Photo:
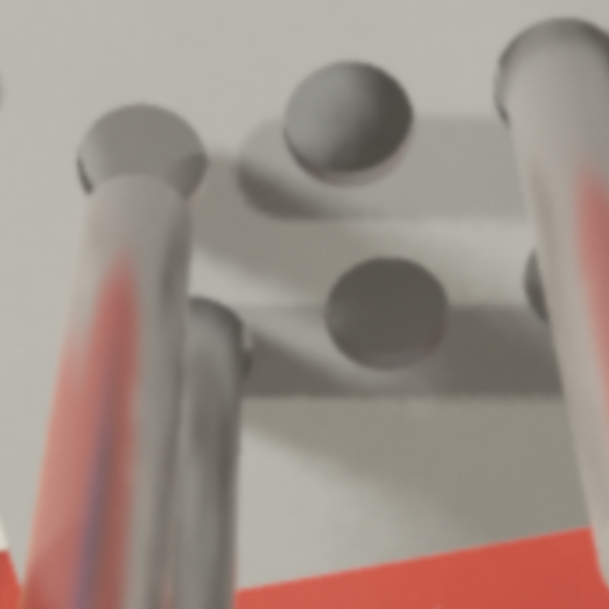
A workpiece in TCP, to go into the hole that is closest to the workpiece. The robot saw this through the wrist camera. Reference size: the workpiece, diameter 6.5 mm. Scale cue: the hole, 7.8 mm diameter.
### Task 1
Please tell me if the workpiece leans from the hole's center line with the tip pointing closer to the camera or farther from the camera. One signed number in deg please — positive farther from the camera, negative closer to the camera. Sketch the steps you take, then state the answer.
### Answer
If it were straight, the workpiece would be seen about 25° from end-on
It's seen about 25° from end-on
Its back end leans 25 - 25 = 0°
Answer: 0

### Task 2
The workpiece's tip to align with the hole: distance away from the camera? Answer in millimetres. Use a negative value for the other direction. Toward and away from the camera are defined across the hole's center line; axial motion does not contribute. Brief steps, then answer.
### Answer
Tip at (136,228), hole at (143,166)
Gap along the axis ≈ 8.2 mm
Pushed straight in, it lands at (143,170)
Its miss has a component of 3.1 px farther from the camera
Scale that way ≈ 15.85 px/mm
Offset = 3.1 / 15.85 = 0.2 mm
Answer: -0.2

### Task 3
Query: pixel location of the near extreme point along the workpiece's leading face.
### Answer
(142,174)

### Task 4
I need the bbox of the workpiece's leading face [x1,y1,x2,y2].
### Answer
[79, 174, 193, 281]

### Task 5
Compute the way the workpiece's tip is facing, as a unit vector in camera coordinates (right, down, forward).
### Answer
[-0.01, -0.62, 0.79]

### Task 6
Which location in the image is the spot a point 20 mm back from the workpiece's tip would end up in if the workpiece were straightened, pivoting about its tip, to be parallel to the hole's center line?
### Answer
(116,399)
